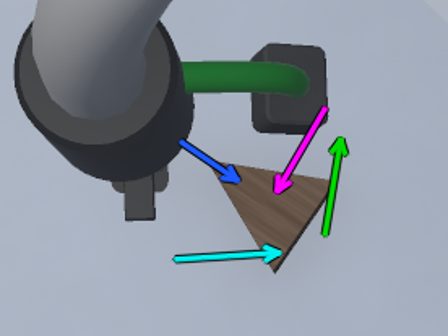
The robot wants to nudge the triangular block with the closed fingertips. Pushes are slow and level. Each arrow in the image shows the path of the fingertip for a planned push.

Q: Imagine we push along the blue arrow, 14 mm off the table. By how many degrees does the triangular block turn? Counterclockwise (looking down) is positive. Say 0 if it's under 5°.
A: 0
